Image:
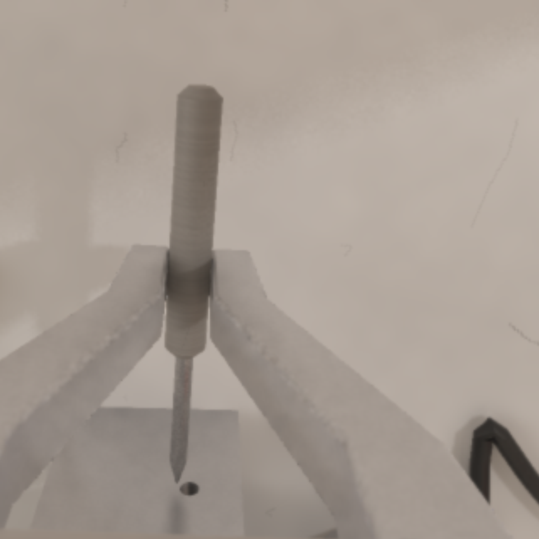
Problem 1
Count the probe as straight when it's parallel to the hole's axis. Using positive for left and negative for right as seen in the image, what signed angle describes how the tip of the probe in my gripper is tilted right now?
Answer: 2°
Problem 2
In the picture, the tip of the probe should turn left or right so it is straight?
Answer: right
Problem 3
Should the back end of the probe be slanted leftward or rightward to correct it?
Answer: It should be slanted leftward.
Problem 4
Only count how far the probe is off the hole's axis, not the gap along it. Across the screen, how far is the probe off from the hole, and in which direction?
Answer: 3.0 mm to the left
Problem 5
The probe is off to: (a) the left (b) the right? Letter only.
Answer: a
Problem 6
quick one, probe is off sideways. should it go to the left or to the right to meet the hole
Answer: to the right
